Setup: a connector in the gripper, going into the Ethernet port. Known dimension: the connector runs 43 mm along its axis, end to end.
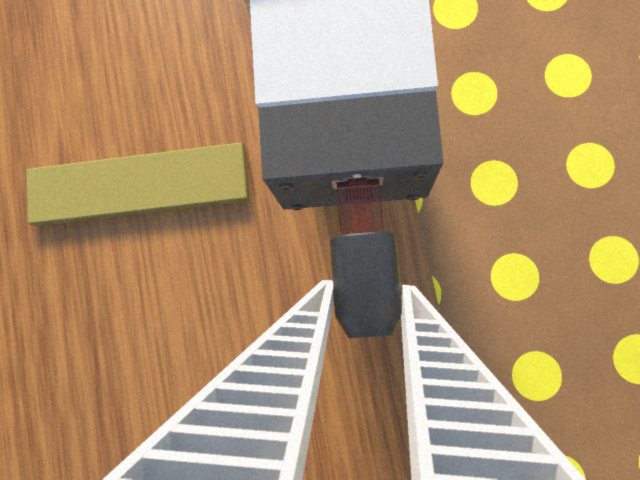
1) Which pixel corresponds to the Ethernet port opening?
(357, 183)

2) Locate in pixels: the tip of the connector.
(358, 183)

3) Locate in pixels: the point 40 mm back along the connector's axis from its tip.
(369, 327)

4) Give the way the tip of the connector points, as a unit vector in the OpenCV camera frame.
[-0.07, -0.99, 0.15]

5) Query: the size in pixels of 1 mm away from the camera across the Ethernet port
0.9

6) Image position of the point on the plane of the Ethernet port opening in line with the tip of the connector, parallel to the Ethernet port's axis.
(358, 183)

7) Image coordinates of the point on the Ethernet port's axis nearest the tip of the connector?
(357, 183)

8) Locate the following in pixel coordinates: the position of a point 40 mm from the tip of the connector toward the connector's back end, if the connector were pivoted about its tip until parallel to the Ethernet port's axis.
(369, 327)
